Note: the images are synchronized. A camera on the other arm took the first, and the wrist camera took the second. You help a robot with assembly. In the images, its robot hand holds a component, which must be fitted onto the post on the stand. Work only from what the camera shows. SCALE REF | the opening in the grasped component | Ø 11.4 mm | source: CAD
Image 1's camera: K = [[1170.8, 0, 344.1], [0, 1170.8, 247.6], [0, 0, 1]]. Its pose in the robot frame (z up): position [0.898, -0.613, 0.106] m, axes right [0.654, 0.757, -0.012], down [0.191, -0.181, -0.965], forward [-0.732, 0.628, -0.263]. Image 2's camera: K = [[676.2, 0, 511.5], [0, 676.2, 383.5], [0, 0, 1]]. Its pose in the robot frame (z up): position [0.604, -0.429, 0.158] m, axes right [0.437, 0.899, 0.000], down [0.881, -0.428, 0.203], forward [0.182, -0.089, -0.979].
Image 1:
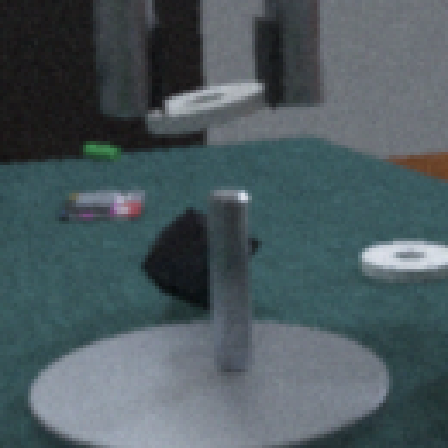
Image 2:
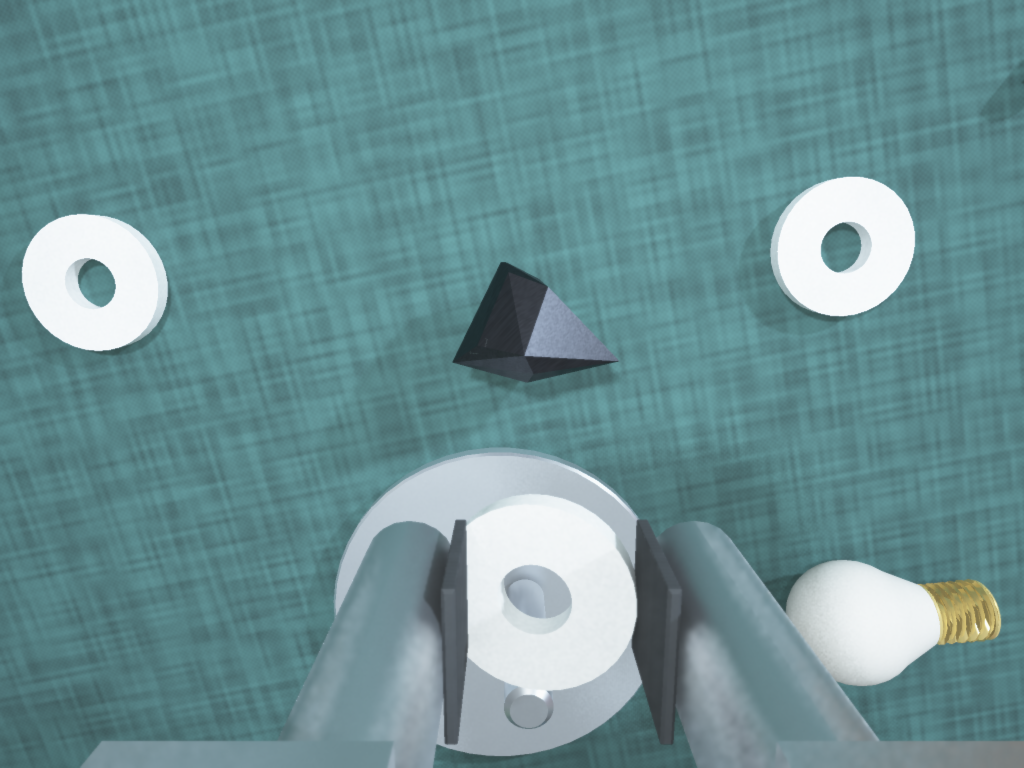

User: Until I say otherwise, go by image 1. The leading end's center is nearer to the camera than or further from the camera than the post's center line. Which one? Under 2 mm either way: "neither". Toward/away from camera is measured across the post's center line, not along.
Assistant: further
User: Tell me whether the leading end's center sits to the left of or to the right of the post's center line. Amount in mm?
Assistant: 3.6 mm left
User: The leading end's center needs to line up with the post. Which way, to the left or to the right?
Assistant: right
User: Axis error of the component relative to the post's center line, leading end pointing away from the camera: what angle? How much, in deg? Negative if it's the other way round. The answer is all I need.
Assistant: 1
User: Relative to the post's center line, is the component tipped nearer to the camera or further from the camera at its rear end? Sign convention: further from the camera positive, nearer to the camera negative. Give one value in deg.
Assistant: -1
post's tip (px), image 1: [226, 193]
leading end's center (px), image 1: [208, 117]
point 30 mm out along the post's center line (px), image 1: [221, 60]
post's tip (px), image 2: [528, 711]
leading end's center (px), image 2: [539, 585]
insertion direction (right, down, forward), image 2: [0.00, -0.20, 0.98]
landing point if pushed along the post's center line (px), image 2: [536, 549]
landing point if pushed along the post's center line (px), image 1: [210, 166]
